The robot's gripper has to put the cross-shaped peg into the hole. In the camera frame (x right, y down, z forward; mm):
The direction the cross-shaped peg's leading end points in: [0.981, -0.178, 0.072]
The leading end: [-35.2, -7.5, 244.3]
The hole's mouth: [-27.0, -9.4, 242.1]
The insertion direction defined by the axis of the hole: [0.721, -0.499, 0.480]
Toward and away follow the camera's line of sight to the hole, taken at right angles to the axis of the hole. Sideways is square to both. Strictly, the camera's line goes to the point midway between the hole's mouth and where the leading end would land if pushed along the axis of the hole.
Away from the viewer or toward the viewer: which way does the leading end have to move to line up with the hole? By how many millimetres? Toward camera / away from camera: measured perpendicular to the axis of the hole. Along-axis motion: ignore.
toward, 6 mm
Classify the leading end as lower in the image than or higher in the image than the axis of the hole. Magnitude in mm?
higher, 3 mm
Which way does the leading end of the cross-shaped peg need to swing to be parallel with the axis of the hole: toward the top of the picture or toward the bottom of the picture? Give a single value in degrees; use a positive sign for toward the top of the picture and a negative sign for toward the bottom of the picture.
+22
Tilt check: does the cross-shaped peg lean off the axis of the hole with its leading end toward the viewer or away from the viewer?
toward
